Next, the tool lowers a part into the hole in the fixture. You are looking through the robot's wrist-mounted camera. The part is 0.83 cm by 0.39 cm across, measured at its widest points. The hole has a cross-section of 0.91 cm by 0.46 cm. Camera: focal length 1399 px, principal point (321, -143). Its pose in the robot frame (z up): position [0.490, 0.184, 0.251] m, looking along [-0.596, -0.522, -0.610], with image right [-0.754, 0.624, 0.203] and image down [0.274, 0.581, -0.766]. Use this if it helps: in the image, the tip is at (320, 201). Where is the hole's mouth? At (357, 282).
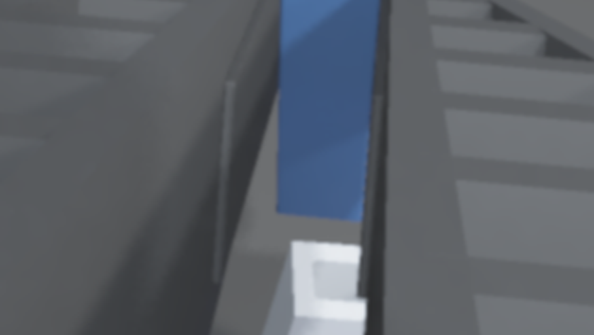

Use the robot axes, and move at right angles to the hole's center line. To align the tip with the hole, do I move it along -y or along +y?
+y
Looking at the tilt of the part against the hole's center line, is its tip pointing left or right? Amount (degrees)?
9° right
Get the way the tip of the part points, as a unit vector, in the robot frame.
[-0.15, 0.09, -0.98]
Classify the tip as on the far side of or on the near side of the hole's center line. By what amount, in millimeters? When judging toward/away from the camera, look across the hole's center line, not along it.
1.7 mm to the far side
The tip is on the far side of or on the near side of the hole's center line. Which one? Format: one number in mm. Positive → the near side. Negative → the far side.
-1.7
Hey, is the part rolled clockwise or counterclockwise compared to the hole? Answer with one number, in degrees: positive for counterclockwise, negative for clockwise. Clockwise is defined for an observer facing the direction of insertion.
-8
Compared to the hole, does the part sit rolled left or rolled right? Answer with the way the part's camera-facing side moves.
left
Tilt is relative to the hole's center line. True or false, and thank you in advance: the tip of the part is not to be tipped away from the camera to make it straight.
True
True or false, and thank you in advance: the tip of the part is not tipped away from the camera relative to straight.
False
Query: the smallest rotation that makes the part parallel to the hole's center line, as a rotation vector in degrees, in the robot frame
[-5, -9, 0]
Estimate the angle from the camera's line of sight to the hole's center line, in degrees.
37
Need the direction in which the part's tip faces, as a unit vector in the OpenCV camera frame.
[-0.03, 0.77, 0.64]
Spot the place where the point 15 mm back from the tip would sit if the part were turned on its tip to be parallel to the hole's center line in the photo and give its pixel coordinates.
(353, 100)
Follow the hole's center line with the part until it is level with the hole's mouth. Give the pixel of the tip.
(305, 247)
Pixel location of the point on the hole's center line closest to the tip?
(374, 236)
